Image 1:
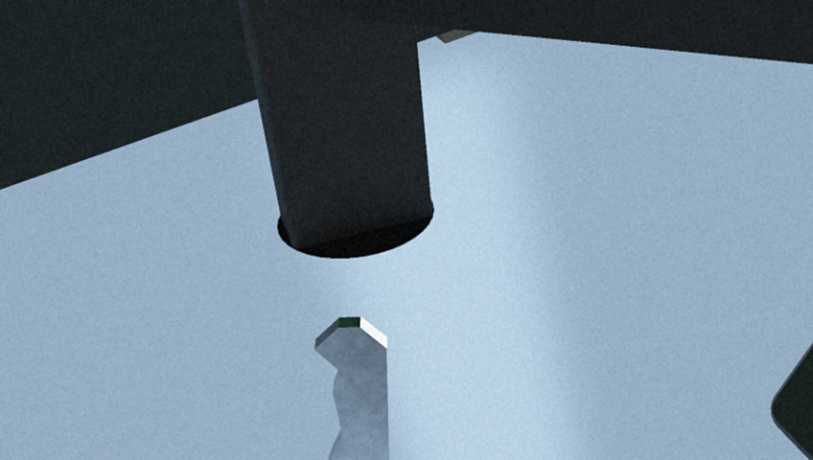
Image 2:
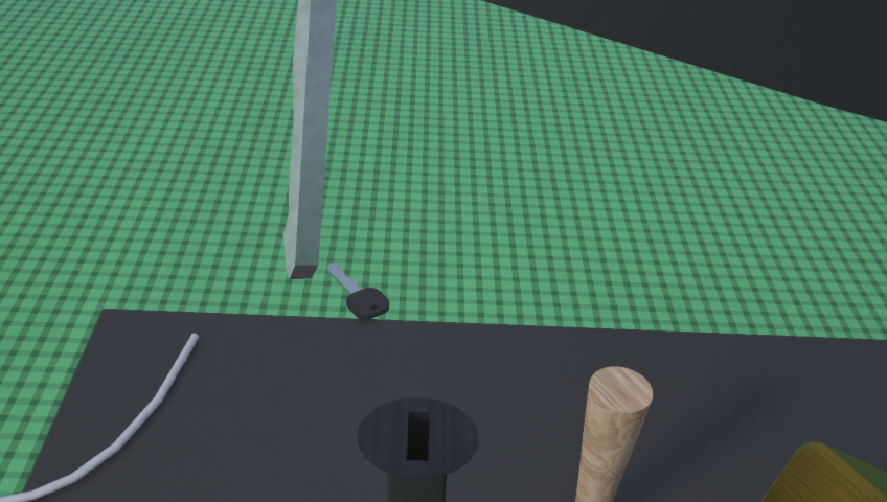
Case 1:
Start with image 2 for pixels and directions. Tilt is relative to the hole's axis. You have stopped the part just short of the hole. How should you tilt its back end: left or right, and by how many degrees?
Left, 5°

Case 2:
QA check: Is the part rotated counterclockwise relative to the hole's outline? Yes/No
Yes

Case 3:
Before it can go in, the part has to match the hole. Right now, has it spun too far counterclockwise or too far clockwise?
counterclockwise

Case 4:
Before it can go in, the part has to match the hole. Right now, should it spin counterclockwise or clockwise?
clockwise

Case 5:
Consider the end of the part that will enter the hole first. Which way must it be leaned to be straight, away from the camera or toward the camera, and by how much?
Away from the camera, 6°

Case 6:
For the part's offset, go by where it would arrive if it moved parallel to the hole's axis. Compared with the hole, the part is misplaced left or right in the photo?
Left

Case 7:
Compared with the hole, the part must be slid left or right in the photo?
Right
